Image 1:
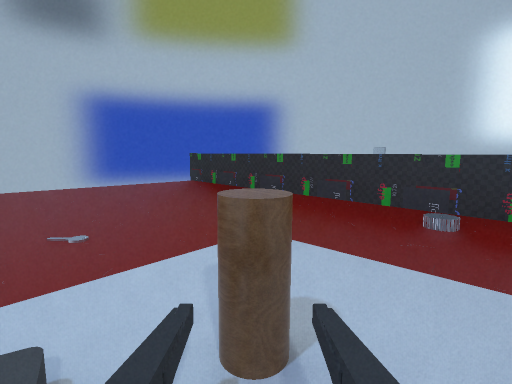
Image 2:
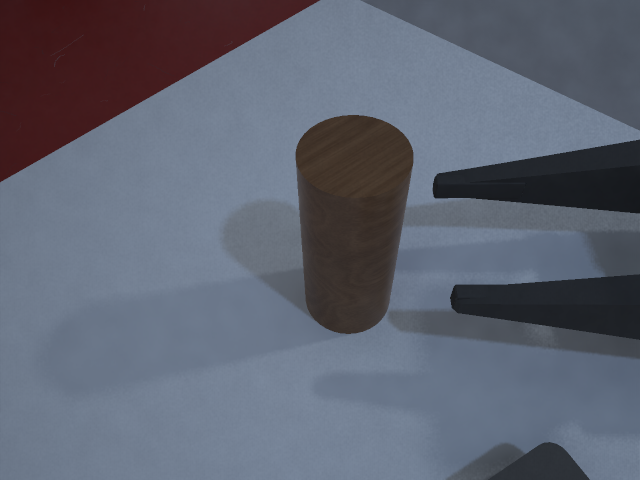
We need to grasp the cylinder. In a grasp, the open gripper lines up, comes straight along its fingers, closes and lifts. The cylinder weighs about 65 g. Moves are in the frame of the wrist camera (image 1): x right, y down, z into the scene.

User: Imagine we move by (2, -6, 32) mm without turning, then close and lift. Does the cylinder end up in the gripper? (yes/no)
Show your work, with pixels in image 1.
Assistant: Open fingertips: (211, 276) and (304, 276)
Their height above the table: 47 mm
Way in: clear.
The fingers overlap it by 15 mm from their tips.
Width at the pads: 37 mm
Once gripped, the pads press on it about 15° from head-on.
Weight: about 65 g
Center of mass: (254, 275)
The pads can hold that.
Answer: yes

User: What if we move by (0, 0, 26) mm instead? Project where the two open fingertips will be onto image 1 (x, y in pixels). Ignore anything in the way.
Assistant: (204, 291) and (302, 291)

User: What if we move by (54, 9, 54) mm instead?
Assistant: (302, 290) and (383, 290)

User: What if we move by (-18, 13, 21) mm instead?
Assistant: (165, 320) and (266, 321)

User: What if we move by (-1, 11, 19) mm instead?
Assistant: (199, 320) and (301, 320)

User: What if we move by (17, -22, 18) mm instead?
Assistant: (237, 251) and (340, 252)

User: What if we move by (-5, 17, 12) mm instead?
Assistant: (187, 340) and (295, 340)

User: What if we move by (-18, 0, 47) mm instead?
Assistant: (179, 279) and (264, 279)
